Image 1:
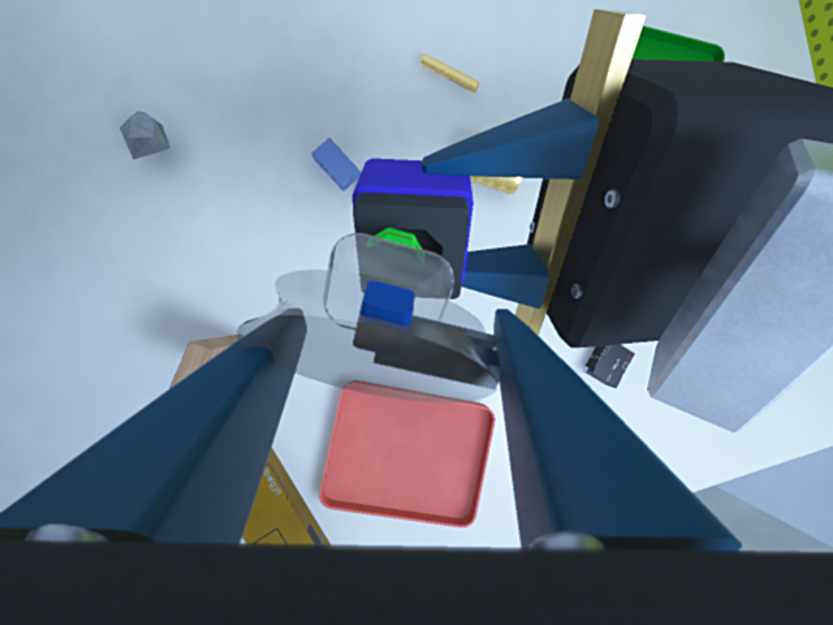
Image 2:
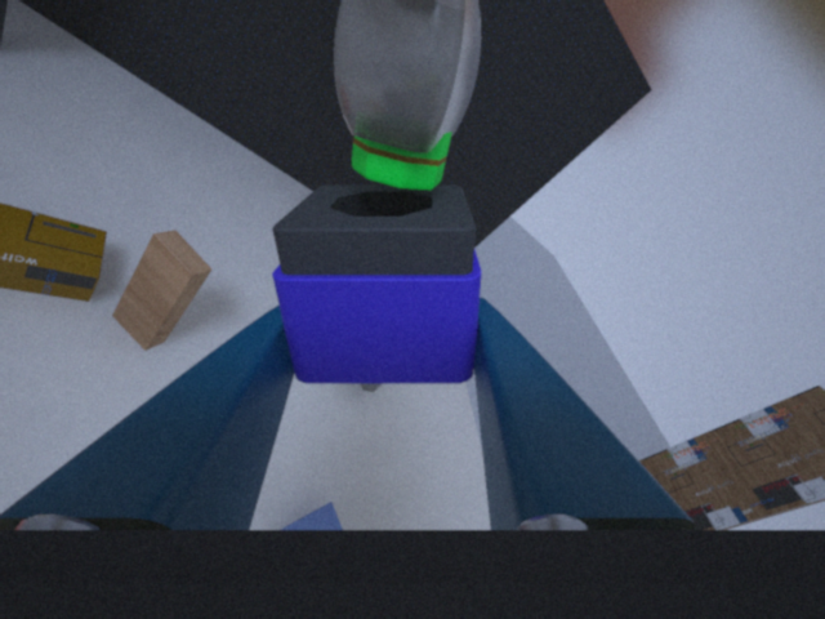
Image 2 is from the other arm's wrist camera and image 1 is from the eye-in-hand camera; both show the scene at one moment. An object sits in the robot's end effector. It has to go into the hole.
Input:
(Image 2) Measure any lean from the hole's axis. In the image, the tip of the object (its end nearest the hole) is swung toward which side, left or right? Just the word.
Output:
left

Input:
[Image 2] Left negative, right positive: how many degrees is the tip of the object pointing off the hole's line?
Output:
-12°

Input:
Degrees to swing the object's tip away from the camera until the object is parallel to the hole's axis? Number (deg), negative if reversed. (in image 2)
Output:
-2

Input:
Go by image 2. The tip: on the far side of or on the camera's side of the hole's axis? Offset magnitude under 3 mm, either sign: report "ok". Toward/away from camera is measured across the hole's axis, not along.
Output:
far side
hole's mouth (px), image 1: [410, 256]
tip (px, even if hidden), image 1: [394, 256]
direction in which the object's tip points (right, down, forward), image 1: [-0.01, -0.50, 0.86]
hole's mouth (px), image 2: [383, 202]
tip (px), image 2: [396, 176]
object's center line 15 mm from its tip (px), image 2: [411, 88]
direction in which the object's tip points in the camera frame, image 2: [-0.21, 0.84, 0.51]
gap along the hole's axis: 3.9 mm
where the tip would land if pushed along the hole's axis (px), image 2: [397, 196]
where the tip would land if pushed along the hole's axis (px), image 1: [395, 249]
